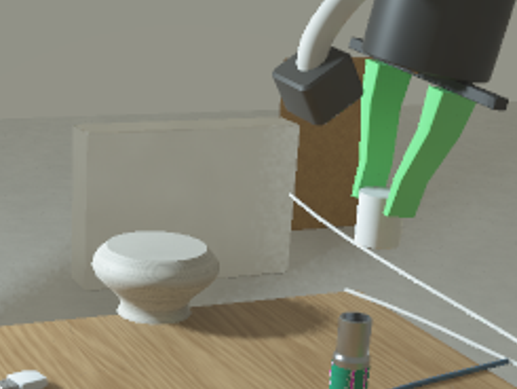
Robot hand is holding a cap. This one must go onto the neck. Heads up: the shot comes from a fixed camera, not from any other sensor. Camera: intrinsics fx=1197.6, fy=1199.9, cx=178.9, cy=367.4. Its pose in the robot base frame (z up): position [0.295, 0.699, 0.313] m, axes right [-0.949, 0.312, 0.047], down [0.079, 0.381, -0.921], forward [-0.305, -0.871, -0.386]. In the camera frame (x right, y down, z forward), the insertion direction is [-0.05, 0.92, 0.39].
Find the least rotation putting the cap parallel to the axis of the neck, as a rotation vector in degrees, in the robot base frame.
[0, 0, 0]
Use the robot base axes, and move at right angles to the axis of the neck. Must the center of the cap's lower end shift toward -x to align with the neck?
no
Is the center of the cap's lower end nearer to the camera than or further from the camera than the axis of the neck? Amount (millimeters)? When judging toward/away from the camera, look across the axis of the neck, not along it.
Can't tell exactly from this view: probably between 6.0 mm nearer and 9.0 mm further. I'd look again from closer, or from another side.
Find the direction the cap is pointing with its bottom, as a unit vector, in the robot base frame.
[0.00, 0.00, -1.00]
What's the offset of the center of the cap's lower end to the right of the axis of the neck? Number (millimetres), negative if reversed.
+6.8
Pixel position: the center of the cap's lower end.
(377,242)
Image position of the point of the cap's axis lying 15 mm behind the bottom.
(380,215)
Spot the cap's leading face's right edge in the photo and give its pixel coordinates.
(400,244)
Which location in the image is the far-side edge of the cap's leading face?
(377,236)
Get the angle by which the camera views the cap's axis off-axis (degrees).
74°
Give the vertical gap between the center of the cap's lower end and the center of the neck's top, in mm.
43.6 mm
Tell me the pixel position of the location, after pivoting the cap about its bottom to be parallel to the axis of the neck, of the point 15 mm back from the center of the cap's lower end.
(380,215)
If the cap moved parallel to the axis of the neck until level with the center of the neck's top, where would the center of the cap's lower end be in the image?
(368,319)
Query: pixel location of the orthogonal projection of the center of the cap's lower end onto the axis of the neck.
(364,240)
